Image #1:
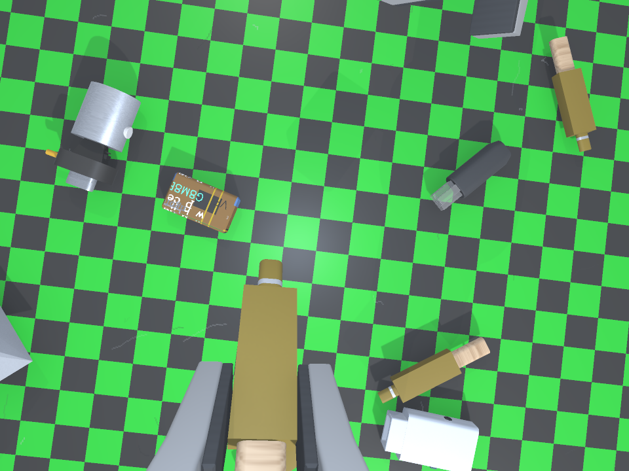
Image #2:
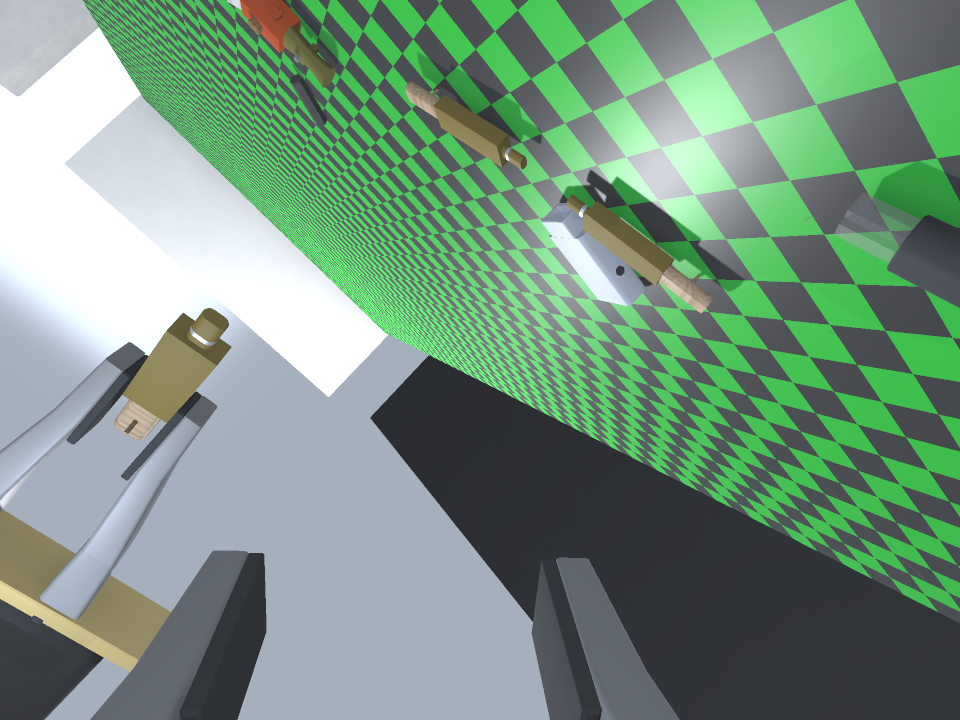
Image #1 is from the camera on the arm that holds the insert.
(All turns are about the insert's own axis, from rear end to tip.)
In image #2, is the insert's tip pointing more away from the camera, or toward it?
Toward
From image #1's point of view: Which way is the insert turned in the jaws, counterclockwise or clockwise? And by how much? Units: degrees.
Clockwise, 3.1 degrees
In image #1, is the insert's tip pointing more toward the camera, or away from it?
Away
